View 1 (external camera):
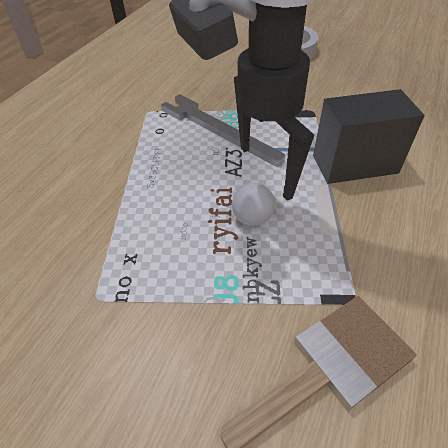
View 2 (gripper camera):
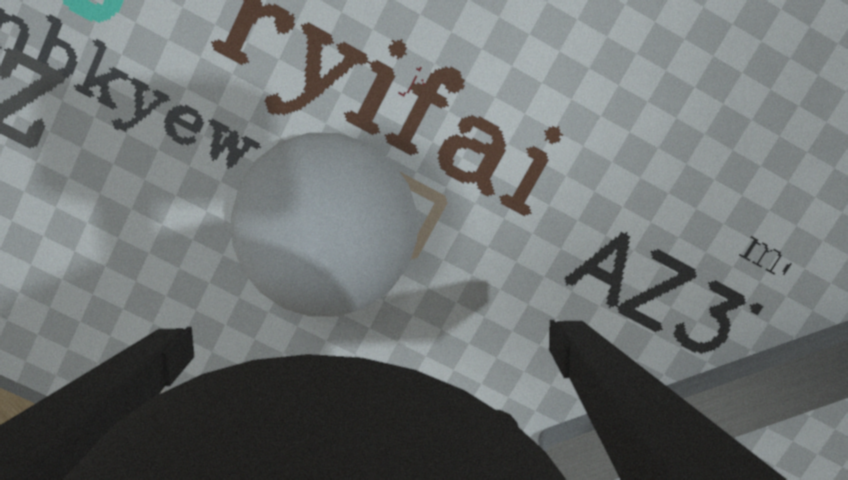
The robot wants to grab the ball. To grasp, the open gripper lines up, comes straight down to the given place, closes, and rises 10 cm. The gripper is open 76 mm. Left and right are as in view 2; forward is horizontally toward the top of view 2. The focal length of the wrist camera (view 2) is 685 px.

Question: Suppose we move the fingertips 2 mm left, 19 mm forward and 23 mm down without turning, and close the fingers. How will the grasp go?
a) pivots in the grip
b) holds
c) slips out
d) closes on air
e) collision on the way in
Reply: b

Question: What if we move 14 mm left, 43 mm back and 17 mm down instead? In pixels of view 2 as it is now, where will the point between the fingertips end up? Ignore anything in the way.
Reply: (321, 478)

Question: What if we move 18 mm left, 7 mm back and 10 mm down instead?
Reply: (297, 351)
